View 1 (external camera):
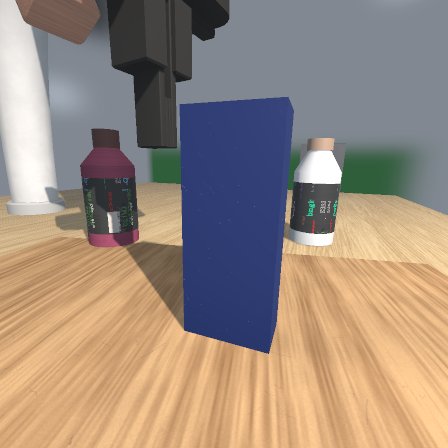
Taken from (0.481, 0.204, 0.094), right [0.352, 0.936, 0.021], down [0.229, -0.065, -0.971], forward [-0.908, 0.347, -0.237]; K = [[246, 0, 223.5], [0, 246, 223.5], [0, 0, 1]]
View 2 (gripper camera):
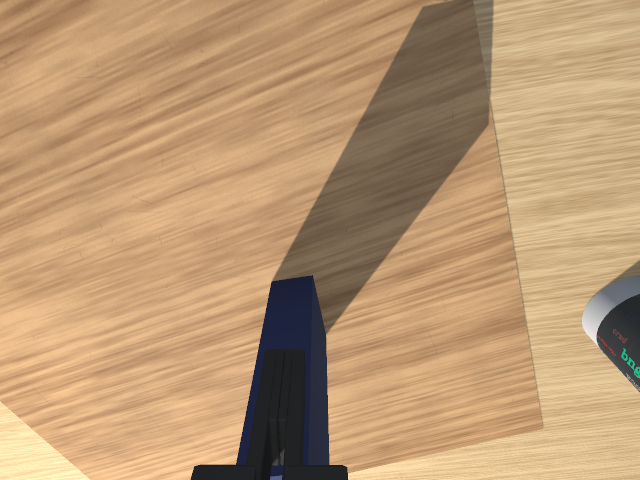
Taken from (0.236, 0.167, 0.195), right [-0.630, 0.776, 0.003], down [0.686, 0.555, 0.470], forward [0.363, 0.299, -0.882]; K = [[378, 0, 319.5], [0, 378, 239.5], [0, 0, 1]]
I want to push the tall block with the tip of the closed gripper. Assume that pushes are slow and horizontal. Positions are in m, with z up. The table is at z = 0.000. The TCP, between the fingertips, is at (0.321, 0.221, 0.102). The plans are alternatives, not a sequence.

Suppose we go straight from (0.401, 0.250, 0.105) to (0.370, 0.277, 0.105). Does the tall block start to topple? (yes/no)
yes

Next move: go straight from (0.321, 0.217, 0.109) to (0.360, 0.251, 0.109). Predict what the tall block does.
It starts to tip over.

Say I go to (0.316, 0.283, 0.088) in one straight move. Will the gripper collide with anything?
No.

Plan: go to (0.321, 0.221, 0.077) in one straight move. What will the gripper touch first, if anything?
Nothing

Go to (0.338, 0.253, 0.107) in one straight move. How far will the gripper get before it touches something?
About 0.020 m

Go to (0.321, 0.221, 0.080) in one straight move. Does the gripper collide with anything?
No.
